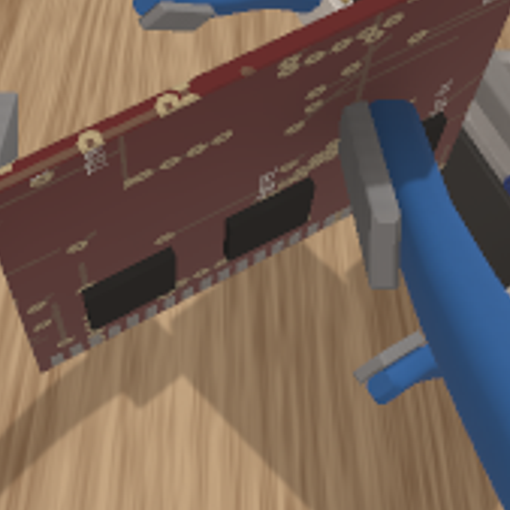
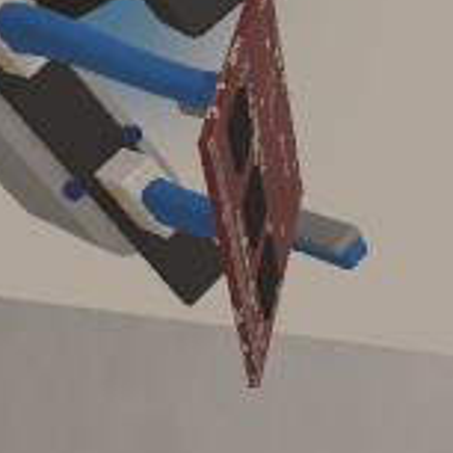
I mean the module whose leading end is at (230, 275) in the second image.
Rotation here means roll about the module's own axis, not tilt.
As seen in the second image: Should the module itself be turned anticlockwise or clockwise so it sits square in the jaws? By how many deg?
anticlockwise, 26 degrees
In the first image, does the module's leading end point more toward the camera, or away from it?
away
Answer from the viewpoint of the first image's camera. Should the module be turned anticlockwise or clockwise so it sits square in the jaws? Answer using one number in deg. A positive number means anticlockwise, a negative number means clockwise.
-26
